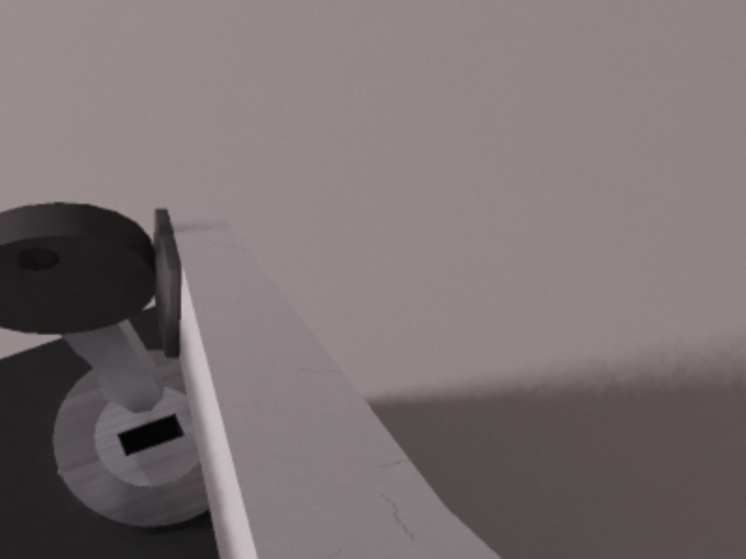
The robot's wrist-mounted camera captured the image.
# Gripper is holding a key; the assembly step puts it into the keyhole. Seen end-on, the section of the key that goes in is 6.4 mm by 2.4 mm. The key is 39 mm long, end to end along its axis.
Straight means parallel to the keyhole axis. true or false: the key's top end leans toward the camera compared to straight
true
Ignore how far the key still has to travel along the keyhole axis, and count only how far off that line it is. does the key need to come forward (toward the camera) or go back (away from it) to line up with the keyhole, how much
forward, 2.6 mm
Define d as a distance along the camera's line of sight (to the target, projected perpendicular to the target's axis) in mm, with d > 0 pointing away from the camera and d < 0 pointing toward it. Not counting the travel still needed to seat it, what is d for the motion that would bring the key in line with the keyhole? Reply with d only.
-2.6
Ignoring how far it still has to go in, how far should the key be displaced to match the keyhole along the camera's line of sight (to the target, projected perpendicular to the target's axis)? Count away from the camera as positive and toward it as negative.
-2.6 mm
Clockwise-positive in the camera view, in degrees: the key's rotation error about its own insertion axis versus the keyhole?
18°
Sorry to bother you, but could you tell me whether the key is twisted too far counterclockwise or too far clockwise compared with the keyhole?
Clockwise
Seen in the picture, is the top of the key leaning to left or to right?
left
